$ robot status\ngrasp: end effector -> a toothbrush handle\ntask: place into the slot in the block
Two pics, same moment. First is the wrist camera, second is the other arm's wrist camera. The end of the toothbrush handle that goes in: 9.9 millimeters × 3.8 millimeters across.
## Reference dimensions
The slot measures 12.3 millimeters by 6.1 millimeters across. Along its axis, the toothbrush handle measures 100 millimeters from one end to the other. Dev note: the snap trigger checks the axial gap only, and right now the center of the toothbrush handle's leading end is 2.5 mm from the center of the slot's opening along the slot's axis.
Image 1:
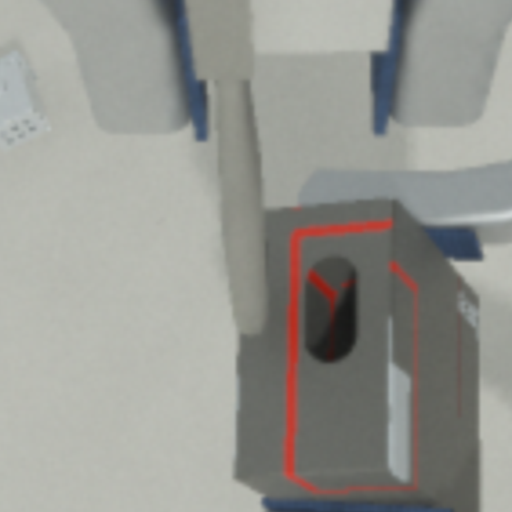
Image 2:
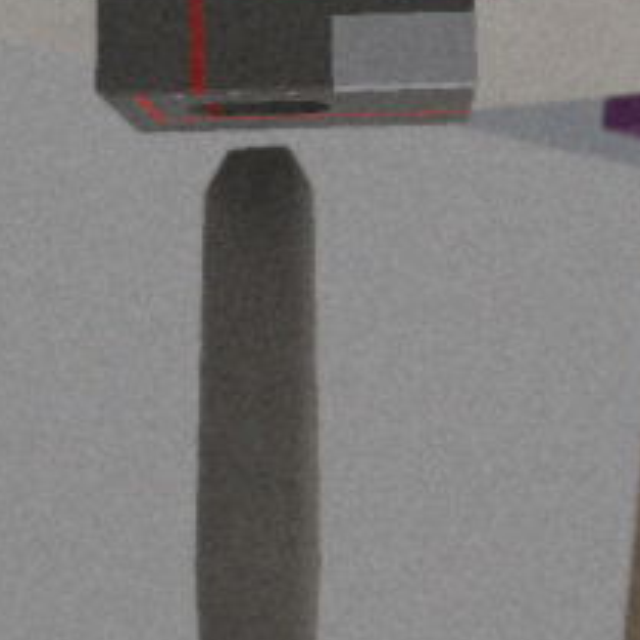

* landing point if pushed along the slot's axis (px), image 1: (259, 307)
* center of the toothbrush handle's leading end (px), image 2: (258, 152)
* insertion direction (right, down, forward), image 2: [-0.02, -0.98, 0.19]
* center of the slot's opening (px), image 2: (259, 108)
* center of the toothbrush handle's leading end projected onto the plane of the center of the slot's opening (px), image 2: (258, 125)
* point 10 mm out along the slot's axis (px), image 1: (301, 282)
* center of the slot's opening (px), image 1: (331, 309)
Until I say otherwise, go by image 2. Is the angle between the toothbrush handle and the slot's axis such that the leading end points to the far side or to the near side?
far side
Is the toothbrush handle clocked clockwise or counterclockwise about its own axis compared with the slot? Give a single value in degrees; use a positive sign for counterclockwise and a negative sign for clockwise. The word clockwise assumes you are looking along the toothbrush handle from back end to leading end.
3
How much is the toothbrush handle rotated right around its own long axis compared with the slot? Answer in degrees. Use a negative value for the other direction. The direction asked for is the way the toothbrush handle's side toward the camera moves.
-3
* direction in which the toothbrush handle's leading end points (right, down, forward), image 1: [-0.04, 0.28, 0.96]
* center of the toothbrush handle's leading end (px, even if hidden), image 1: (251, 300)
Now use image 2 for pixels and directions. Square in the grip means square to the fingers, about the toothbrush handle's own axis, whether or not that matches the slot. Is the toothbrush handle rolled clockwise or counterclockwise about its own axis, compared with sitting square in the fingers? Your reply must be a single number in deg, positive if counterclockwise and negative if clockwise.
0
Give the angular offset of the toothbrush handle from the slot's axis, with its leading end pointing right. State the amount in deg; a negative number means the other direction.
1
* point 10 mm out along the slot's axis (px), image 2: (260, 225)
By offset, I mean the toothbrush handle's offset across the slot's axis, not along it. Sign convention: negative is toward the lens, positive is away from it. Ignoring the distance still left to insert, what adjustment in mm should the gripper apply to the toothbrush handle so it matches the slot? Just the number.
-9
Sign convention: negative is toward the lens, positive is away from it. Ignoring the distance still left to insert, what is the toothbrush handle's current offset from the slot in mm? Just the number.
9
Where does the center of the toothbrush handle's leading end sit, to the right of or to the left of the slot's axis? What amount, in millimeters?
0 mm
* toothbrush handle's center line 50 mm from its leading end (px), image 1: (236, 135)
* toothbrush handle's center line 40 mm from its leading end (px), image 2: (257, 609)
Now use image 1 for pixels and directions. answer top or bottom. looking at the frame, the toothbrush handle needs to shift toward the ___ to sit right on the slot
bottom
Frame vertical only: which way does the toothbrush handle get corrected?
Toward the bottom
